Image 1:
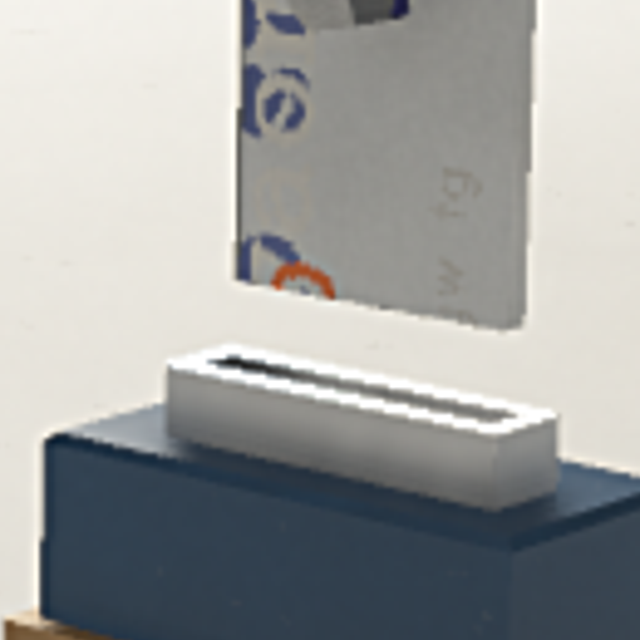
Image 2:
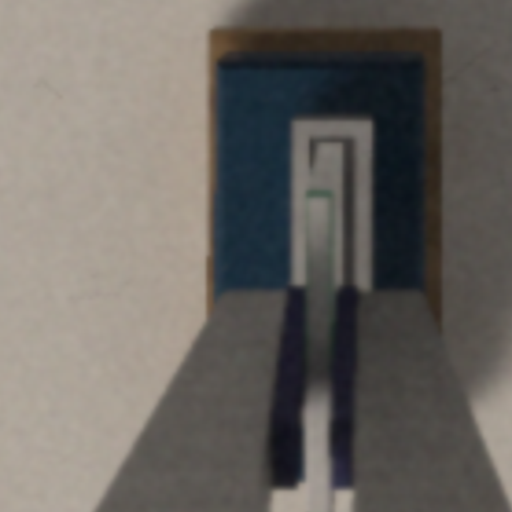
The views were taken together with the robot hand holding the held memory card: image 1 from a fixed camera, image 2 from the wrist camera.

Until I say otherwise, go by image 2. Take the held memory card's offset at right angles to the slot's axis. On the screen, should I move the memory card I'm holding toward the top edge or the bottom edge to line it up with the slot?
bottom

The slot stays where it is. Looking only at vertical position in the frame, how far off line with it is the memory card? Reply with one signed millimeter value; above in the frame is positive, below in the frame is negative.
+1.4 mm
